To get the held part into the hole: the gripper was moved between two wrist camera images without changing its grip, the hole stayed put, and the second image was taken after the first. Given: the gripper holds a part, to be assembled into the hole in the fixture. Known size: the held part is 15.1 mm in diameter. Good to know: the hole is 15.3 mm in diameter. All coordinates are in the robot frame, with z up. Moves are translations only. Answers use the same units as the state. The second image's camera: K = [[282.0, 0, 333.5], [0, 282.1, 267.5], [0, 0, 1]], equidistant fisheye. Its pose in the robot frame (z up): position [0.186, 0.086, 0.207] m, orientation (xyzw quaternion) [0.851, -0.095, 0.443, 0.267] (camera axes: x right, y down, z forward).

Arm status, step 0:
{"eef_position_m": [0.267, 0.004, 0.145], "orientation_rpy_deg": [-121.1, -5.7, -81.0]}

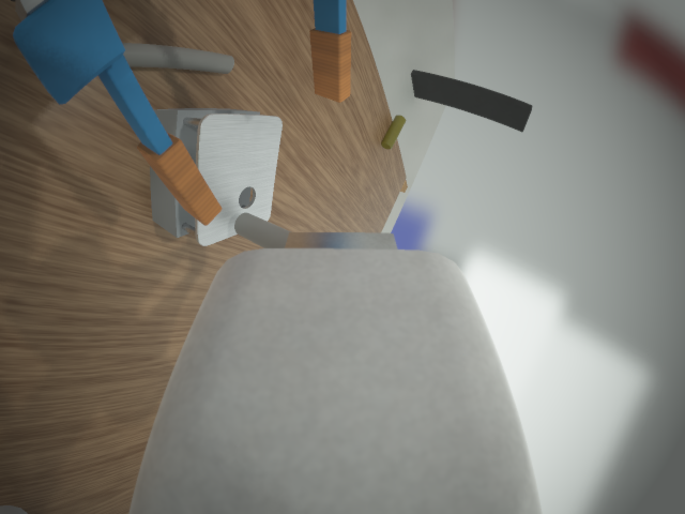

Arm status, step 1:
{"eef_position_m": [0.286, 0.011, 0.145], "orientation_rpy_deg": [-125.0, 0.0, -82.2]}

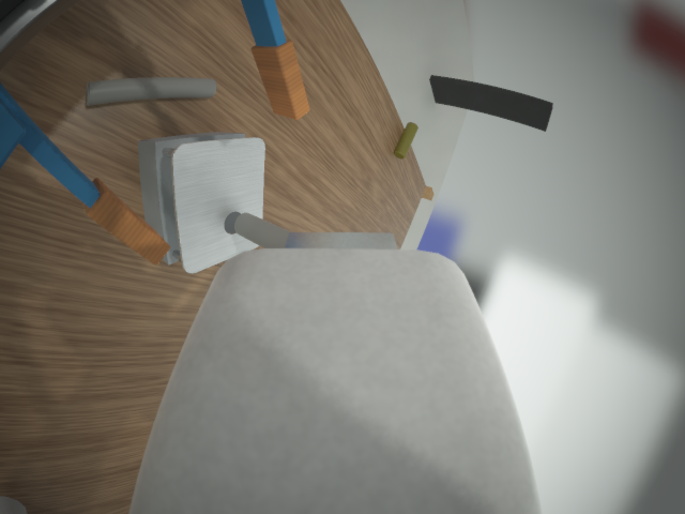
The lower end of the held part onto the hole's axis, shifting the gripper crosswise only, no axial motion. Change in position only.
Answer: [-0.003, -0.001, 0.000]
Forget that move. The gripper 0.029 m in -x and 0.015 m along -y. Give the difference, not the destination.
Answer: [-0.029, -0.015, 0.000]
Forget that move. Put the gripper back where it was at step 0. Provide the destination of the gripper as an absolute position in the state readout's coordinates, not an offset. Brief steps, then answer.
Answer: Now at [0.286, 0.011, 0.145]
Move by [-0.019, -0.007, 0.000]
x: 0.286 - 0.019 = 0.267
y: 0.011 - 0.007 = 0.004
z: 0.145 + 0.000 = 0.145
=> [0.267, 0.004, 0.145]
